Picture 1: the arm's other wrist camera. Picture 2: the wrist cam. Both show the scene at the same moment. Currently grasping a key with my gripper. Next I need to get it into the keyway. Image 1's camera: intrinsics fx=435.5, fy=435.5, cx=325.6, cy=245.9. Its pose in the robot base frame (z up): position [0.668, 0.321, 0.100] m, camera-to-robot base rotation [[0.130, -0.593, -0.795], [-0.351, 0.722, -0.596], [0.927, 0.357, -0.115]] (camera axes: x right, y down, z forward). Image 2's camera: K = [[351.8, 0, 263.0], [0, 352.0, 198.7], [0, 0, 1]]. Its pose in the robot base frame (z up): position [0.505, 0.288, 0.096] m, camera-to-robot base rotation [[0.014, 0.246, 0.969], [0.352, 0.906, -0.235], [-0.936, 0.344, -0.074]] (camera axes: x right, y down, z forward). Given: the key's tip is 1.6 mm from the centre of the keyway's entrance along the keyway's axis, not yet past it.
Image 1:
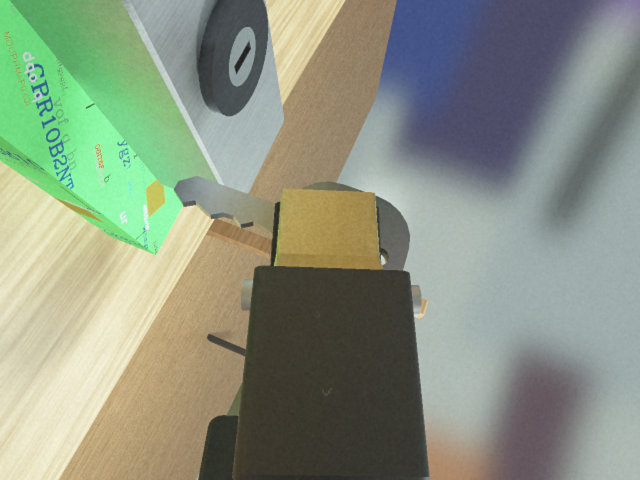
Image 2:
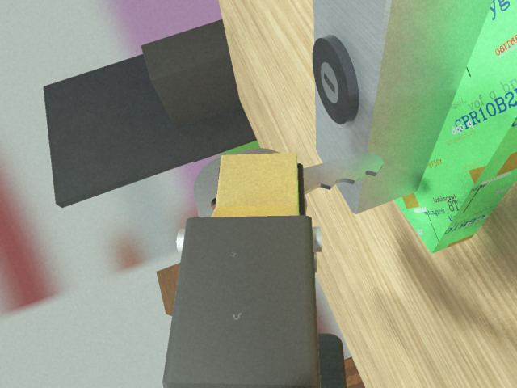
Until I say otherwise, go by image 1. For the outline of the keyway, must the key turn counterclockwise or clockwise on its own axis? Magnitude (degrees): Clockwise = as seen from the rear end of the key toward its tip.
8° counterclockwise
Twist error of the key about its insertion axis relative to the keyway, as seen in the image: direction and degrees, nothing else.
clockwise 8°
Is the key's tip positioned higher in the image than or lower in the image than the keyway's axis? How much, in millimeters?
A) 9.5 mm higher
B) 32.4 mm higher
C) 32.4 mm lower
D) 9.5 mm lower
C
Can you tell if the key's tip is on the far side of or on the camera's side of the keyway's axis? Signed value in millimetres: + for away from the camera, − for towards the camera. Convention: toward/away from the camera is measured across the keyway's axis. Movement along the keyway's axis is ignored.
-16.6
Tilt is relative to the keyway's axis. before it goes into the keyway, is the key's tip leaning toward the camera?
yes
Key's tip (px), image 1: (176, 187)
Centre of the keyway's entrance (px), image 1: (242, 57)
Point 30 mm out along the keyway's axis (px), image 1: (359, 97)
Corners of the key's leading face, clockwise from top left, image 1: (178, 180), (180, 186), (175, 194), (173, 189)
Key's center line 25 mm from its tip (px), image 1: (285, 226)
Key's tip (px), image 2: (381, 161)
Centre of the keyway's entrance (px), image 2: (329, 83)
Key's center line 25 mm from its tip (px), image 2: (294, 185)
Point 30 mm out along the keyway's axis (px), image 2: (244, 112)
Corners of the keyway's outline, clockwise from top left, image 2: (324, 72), (335, 87), (334, 93), (324, 79)
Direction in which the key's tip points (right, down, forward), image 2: [0.96, -0.27, 0.11]
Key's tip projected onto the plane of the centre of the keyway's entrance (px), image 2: (386, 159)
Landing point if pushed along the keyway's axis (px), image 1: (170, 185)
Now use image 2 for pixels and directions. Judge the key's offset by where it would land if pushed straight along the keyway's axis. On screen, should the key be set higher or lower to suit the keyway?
higher
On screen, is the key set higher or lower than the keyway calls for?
lower
